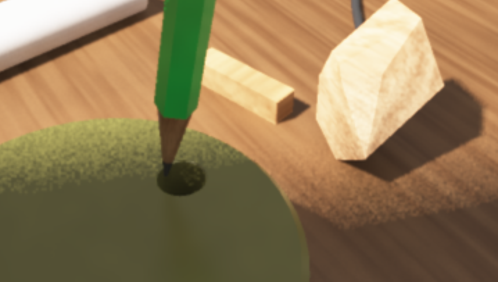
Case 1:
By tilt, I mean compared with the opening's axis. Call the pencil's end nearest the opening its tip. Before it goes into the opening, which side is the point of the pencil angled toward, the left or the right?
It's angled toward the left.

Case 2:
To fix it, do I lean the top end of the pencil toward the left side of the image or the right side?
Left side

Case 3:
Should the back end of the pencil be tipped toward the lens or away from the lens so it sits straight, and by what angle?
Away from the lens, 5°

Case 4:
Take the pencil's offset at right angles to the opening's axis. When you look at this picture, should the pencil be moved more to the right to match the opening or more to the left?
right

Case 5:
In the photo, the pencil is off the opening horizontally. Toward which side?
The left side

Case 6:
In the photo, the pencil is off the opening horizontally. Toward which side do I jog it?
The right side

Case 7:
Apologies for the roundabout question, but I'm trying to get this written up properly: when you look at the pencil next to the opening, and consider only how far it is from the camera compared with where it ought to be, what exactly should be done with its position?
Move it farther from the camera
